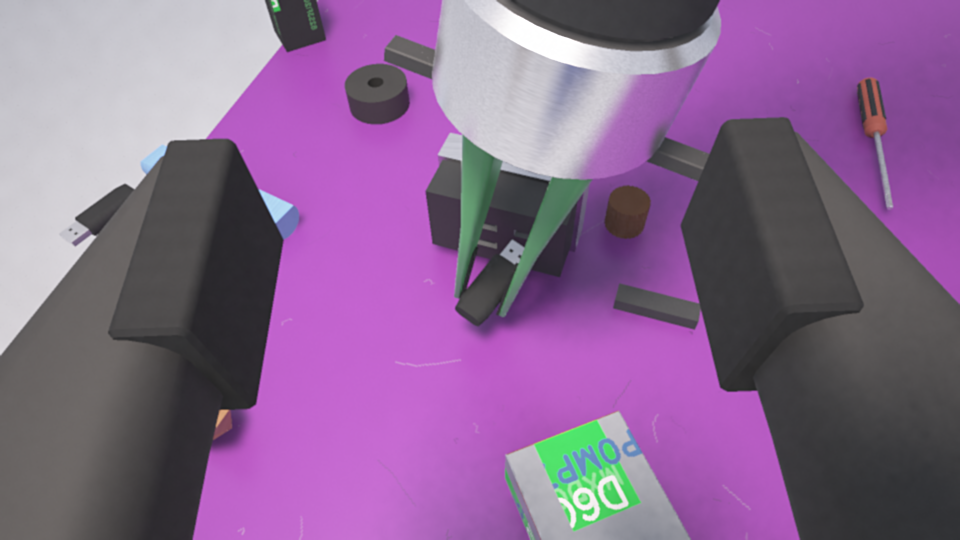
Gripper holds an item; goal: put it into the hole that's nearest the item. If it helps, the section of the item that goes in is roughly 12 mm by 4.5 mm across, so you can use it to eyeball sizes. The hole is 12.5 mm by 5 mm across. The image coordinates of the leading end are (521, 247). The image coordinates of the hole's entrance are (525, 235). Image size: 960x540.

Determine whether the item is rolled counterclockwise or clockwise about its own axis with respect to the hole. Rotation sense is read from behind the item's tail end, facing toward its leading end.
Clockwise
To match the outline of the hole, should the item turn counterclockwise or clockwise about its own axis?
Counterclockwise
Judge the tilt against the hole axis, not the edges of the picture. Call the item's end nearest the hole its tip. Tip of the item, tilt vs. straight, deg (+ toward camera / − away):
9.3°
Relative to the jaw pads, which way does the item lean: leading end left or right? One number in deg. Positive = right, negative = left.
14.2
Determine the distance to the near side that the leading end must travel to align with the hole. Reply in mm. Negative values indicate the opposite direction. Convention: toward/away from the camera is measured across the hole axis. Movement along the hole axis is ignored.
1.1
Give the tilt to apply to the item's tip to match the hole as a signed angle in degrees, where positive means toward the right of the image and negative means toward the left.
-14.7°
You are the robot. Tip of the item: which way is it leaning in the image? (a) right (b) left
a
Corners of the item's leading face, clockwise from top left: (512, 239), (531, 252), (530, 256), (510, 243)
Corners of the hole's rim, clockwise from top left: (514, 229), (537, 235), (537, 241), (513, 236)
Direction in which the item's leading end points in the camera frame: [0.58, -0.72, 0.39]
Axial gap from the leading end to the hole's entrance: 7.2 mm
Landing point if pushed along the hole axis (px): (525, 237)
